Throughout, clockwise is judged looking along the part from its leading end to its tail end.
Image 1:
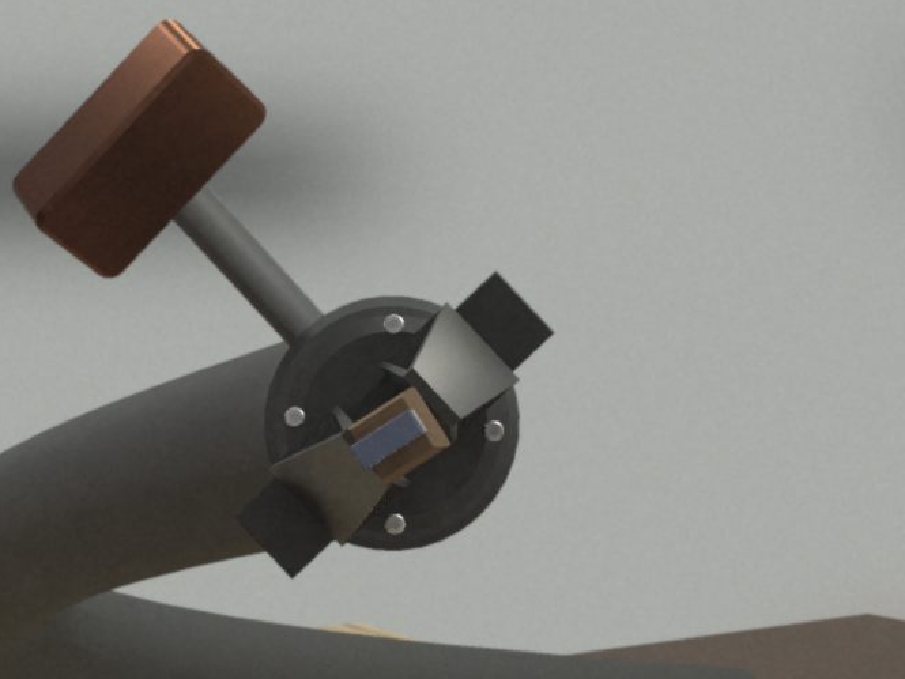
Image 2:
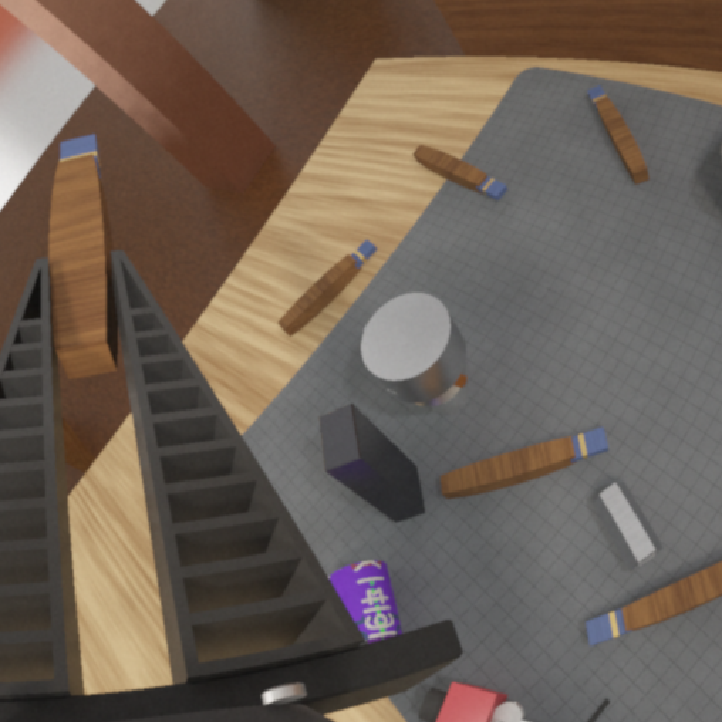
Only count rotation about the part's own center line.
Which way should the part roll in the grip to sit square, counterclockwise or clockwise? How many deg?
11° counterclockwise

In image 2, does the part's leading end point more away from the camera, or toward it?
Away
